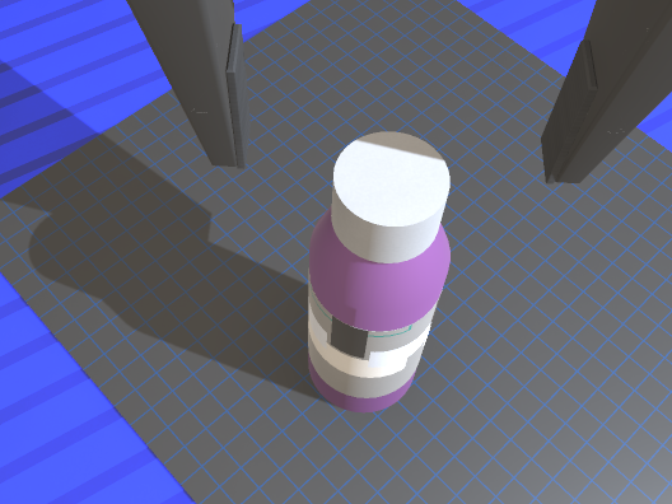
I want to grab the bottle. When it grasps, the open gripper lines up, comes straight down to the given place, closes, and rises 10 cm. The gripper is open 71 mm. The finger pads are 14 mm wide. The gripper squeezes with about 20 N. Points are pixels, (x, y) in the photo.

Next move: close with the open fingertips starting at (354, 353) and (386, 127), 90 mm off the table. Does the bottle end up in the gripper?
Yes
